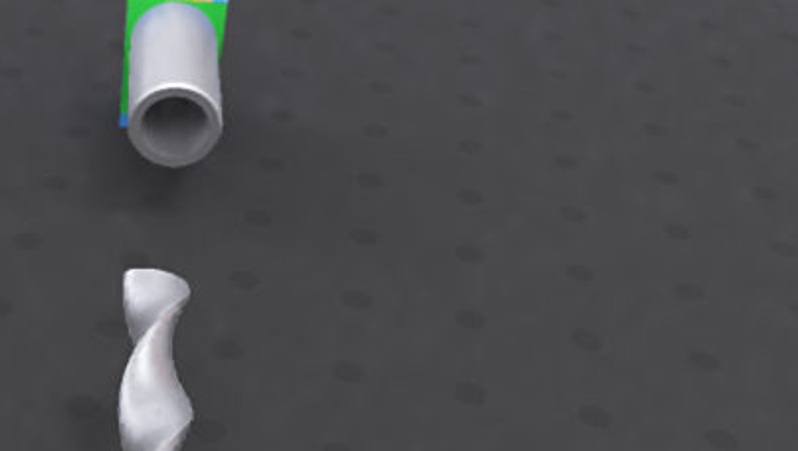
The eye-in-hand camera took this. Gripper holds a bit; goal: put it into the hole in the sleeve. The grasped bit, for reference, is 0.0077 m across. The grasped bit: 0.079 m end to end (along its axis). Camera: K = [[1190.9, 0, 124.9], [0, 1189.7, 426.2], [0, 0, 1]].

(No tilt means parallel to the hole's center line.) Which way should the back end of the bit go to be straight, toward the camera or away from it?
Toward the camera, by 2°.
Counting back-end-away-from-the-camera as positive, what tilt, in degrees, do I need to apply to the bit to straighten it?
-2 degrees
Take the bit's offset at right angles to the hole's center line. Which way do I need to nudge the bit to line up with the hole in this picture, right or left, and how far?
Right, 2.4 mm
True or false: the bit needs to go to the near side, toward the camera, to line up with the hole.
False
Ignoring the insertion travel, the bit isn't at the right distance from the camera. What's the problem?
It's too close to the camera.
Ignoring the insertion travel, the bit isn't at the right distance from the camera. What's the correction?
Move it farther from the camera.
